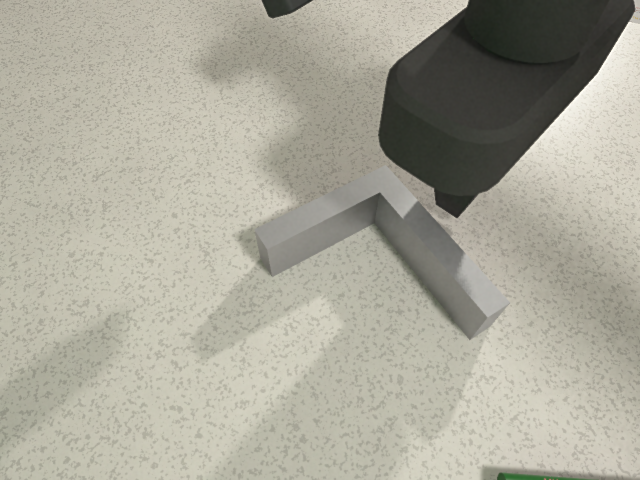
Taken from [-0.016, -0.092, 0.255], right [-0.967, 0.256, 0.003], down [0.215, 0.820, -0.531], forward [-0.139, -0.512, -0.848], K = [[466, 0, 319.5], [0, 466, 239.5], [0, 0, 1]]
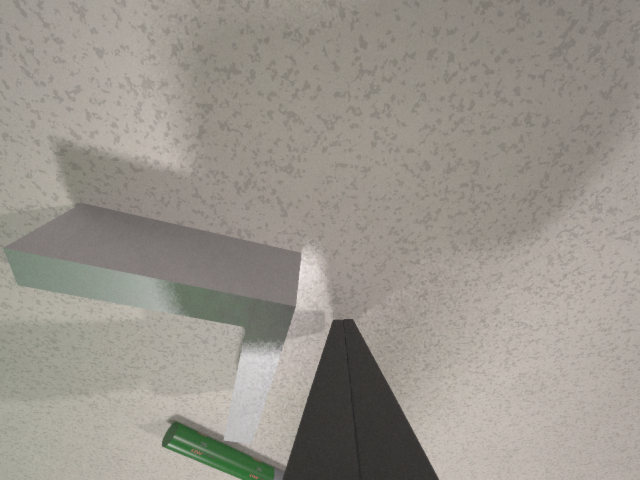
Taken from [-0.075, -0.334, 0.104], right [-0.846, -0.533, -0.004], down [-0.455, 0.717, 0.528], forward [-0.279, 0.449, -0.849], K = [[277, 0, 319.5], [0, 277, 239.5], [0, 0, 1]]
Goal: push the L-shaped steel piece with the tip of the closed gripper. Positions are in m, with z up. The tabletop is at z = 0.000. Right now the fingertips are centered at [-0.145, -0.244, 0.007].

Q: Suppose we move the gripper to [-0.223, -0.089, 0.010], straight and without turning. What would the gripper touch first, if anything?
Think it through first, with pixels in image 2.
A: Path of the gripper's tip: [342, 328] to [314, 471]
Height above the table: 0.007 m to 0.010 m
Nothing is in the way.
Answer: Nothing
